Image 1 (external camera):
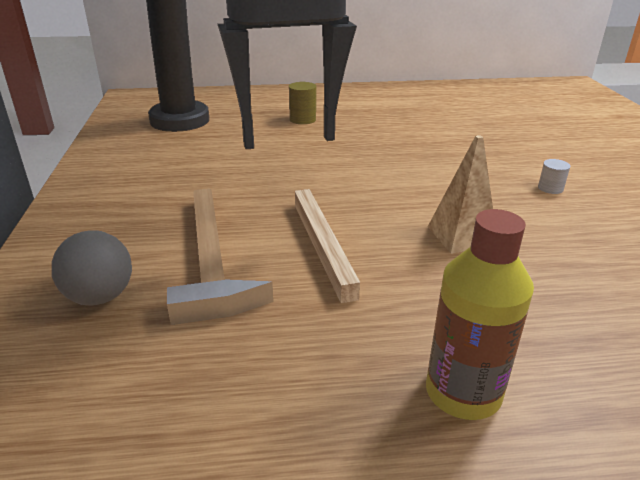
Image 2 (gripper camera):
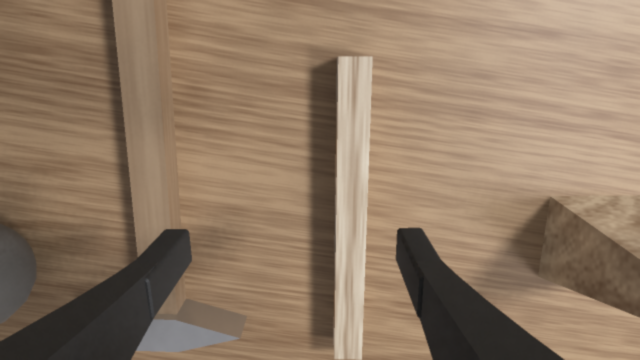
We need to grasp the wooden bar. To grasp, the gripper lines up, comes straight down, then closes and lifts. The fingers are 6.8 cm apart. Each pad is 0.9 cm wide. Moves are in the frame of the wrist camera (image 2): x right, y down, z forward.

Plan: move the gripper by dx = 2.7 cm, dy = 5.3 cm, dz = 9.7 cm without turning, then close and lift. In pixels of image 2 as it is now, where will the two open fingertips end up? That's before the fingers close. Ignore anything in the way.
(291, 310) and (409, 309)

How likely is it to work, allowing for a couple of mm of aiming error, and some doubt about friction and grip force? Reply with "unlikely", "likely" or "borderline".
unlikely
